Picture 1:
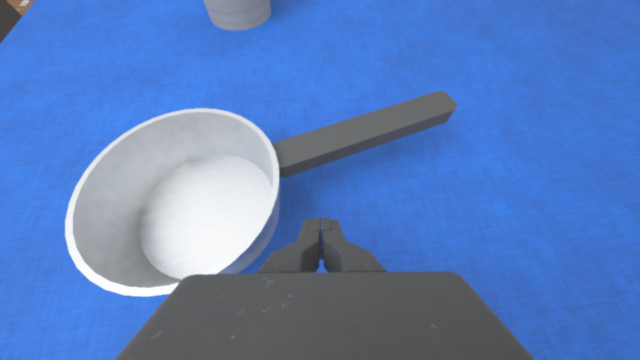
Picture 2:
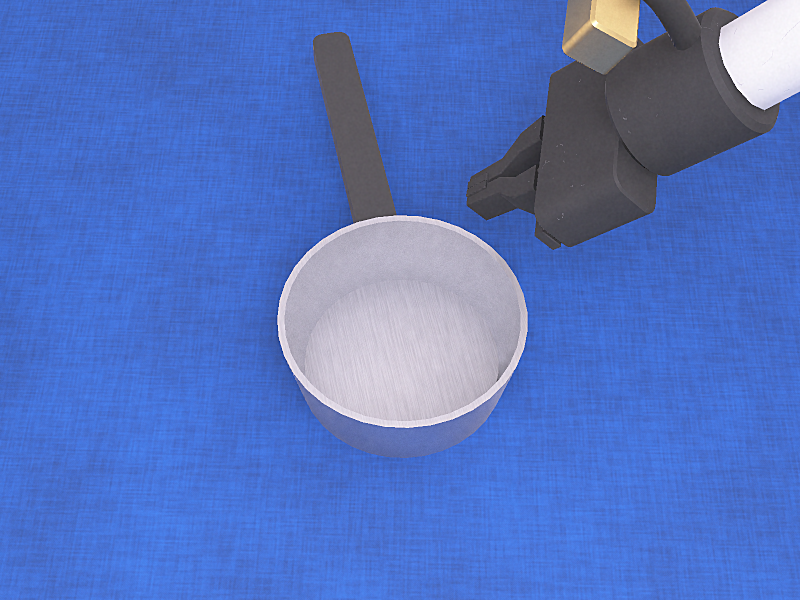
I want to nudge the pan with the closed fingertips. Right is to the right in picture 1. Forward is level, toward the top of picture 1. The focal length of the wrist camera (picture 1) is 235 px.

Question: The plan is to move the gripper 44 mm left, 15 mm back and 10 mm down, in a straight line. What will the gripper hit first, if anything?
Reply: The pan

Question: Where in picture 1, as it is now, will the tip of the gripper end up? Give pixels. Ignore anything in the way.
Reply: (249, 260)

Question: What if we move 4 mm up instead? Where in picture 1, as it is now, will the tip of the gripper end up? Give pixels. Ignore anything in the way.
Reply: (321, 229)

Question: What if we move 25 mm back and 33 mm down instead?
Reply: (321, 282)
